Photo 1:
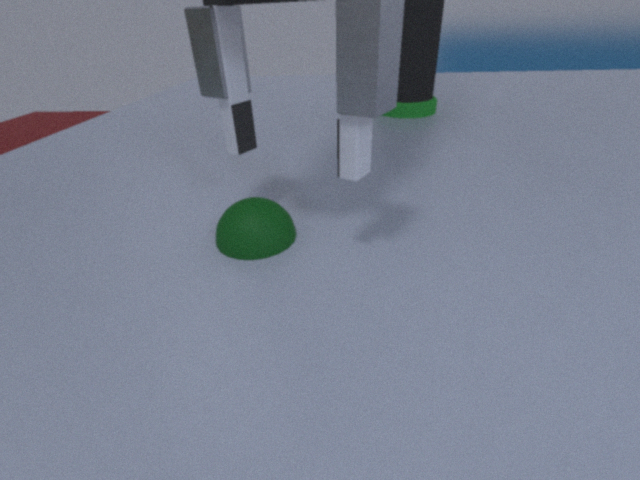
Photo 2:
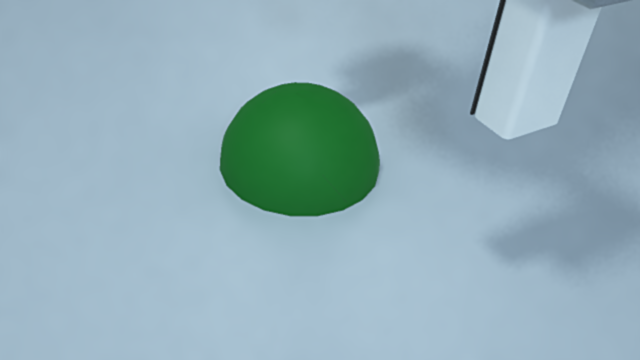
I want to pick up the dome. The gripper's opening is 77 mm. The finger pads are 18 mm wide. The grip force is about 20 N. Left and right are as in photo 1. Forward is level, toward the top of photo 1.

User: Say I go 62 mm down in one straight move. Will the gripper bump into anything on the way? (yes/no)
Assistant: yes
